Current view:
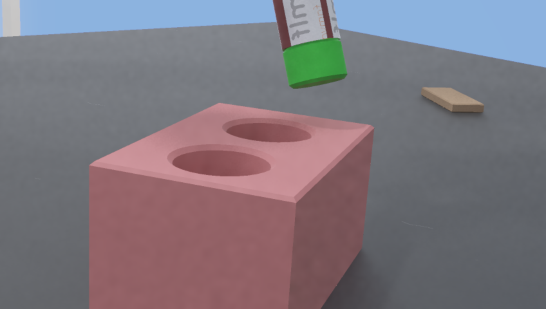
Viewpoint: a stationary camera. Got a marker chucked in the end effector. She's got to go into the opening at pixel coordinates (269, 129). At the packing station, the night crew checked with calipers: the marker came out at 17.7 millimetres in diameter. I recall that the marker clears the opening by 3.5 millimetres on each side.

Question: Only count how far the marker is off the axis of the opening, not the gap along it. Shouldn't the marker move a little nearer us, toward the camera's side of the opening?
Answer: Yes

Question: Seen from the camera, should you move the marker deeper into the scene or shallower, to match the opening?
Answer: Shallower

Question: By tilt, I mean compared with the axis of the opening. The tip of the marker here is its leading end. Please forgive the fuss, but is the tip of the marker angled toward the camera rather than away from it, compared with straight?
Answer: Yes

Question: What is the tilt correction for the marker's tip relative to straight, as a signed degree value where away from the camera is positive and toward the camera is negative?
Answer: +16°

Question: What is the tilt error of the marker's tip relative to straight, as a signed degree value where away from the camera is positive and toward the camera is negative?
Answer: -16°

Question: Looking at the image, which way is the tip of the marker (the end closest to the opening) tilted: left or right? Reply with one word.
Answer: right

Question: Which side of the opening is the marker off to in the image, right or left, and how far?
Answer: Right, 13.5 mm
